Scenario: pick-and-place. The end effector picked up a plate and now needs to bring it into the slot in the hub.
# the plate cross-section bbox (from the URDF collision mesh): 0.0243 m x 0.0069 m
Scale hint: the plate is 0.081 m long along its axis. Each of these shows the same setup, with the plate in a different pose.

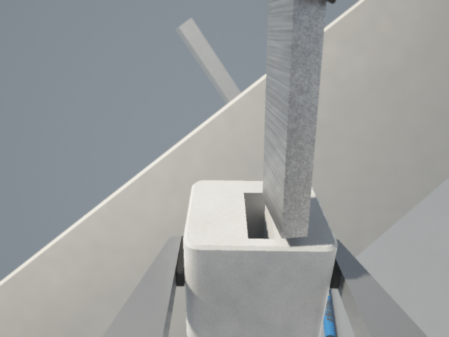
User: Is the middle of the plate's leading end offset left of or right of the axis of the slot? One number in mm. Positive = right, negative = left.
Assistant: 7
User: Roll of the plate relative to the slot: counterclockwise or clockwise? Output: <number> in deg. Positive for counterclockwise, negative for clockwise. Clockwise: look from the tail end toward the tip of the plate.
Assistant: 6
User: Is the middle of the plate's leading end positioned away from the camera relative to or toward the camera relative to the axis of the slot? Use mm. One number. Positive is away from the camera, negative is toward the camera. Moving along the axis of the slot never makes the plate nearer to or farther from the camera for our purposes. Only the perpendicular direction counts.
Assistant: -2

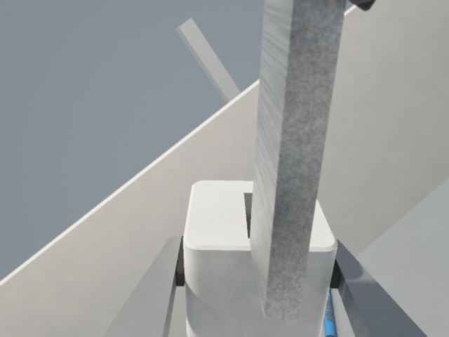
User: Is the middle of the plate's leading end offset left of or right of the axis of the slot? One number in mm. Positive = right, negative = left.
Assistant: 5
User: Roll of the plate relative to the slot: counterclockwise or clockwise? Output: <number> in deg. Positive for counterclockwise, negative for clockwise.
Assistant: 3
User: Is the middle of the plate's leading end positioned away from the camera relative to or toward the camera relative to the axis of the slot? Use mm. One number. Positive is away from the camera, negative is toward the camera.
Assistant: -29
